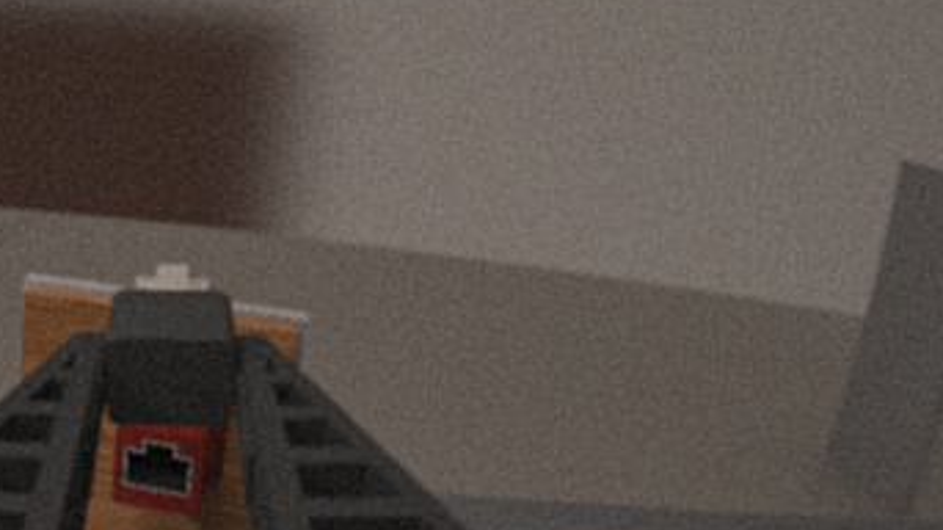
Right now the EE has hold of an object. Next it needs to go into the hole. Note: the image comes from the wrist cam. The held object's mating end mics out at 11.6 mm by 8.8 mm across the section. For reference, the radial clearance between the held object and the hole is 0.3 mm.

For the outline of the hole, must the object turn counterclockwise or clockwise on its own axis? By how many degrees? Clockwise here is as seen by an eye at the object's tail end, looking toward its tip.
Clockwise, 4°

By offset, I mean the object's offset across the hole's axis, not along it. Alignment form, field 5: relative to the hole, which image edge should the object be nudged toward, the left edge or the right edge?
Left edge

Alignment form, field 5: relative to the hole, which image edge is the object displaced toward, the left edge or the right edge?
Right edge

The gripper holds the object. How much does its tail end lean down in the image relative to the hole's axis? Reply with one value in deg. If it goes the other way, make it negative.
5

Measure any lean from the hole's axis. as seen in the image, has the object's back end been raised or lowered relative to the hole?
it's been lowered.

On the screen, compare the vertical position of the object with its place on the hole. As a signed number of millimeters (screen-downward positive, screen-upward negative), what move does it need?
+37.3 mm

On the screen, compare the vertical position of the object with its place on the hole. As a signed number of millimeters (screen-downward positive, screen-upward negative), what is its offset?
-37.3 mm

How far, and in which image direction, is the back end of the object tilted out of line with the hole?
12° to the right

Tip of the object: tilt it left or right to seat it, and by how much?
Right by 12°
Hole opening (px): (157, 472)
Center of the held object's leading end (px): (171, 296)
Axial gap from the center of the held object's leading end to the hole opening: 10.5 mm
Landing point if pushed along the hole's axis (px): (184, 281)
